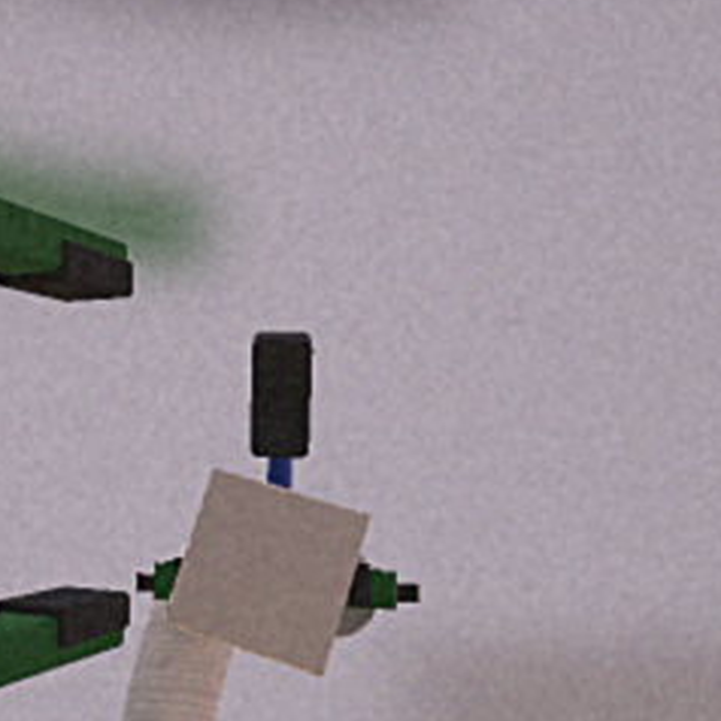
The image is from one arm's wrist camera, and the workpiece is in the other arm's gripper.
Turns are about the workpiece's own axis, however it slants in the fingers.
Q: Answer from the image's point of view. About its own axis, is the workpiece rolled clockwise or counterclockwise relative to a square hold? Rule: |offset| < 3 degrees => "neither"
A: clockwise
